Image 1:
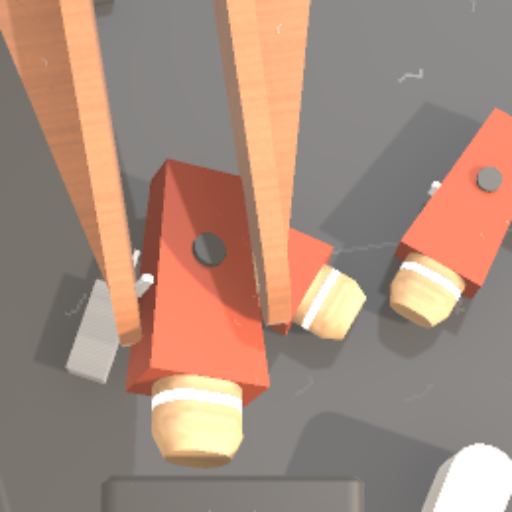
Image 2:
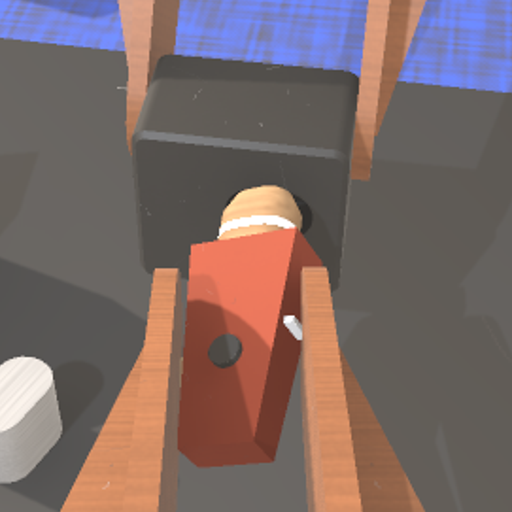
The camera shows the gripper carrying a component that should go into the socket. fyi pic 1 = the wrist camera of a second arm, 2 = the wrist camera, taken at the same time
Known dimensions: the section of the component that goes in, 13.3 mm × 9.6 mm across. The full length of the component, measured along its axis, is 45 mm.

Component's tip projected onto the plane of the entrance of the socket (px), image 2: x=267, y=186
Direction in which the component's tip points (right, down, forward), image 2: [0.14, -0.81, 0.57]
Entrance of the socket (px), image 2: x=268, y=214
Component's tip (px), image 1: x=197, y=459
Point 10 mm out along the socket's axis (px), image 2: x=260, y=256
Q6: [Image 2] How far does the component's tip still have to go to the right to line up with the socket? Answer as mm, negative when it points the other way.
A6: 1.1
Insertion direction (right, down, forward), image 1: [0.00, 0.99, -0.12]
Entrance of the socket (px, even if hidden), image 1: x=196, y=488
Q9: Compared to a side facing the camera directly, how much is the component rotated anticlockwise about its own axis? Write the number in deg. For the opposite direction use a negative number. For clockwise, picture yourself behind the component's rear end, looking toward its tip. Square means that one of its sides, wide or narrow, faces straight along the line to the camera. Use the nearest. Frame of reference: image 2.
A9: 31
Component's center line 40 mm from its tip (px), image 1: x=196, y=210
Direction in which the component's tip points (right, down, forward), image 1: [0.01, 0.96, -0.29]
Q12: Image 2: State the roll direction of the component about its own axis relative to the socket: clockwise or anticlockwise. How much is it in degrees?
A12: Anticlockwise, 25°
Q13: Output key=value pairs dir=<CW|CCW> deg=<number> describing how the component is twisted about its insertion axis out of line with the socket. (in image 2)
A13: dir=CCW deg=25
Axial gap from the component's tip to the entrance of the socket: 3.3 mm
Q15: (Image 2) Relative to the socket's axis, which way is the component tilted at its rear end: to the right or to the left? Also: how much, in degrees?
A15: Right, 2°
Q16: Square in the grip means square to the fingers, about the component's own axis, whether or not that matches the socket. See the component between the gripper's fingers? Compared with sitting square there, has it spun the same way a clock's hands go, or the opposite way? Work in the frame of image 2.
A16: It has spun the opposite way to a clock's hands, by 26°.
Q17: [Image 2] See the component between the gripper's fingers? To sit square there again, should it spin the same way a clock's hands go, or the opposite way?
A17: It should spin the same way as a clock's hands, by 26°.
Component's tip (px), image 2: x=264, y=200
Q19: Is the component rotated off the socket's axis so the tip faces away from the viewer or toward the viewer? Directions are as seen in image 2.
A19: Toward
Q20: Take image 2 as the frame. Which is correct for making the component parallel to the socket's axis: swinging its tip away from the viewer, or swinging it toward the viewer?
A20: Away
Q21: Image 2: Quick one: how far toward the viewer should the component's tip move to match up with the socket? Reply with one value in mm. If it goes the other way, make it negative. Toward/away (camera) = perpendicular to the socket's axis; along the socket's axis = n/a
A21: -6.2
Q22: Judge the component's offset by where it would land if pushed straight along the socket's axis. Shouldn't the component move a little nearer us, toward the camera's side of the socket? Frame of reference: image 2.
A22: No
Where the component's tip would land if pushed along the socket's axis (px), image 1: x=197, y=482
